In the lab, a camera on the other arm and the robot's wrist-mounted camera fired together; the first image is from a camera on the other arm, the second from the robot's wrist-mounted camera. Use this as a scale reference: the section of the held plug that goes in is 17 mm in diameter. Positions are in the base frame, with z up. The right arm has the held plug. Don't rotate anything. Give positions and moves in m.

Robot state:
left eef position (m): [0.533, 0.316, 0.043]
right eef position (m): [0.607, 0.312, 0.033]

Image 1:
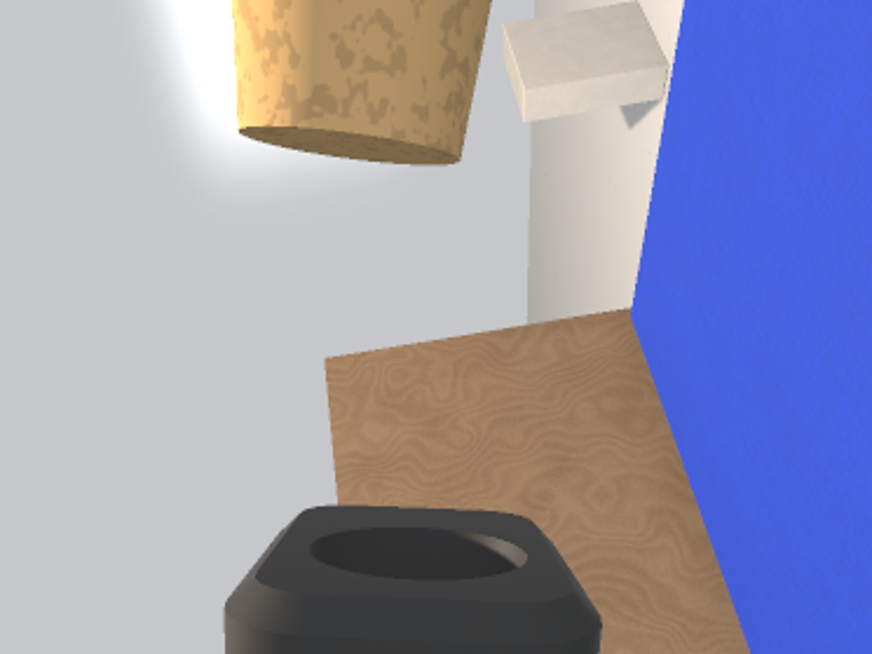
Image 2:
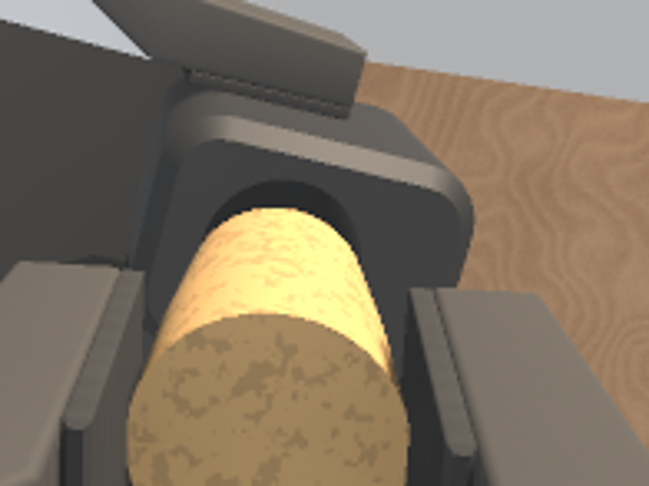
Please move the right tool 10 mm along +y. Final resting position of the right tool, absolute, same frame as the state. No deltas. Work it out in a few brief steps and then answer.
Now at [0.607, 0.312, 0.033]
Move by [0.000, 0.010, 0.000]
x: 0.607 + 0.000 = 0.607
y: 0.312 + 0.010 = 0.322
z: 0.033 + 0.000 = 0.033
Final answer: [0.607, 0.322, 0.033]
